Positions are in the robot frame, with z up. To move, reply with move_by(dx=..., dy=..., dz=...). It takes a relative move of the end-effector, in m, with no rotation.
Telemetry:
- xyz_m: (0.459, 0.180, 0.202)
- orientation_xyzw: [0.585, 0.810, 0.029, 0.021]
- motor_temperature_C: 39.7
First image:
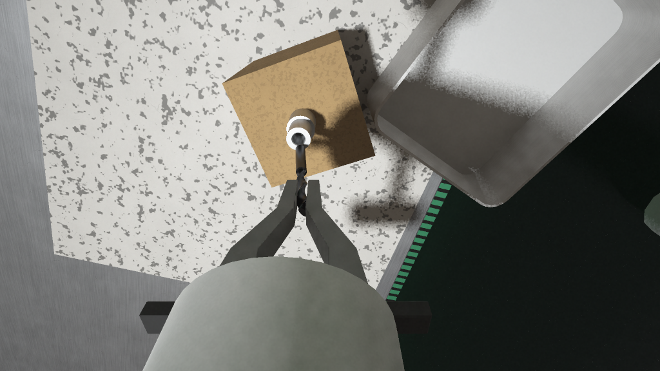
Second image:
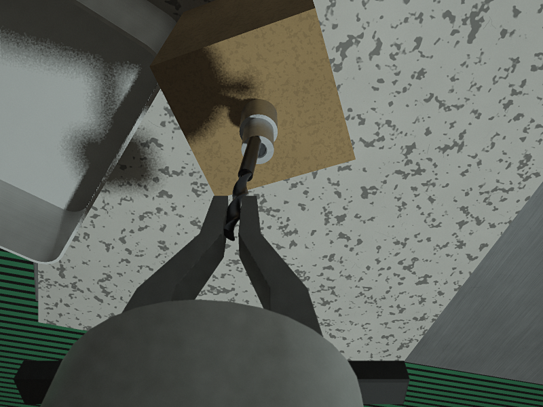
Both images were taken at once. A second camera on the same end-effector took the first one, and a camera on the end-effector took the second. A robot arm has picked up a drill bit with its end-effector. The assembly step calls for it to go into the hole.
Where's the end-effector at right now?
(0.459, 0.180, 0.202)
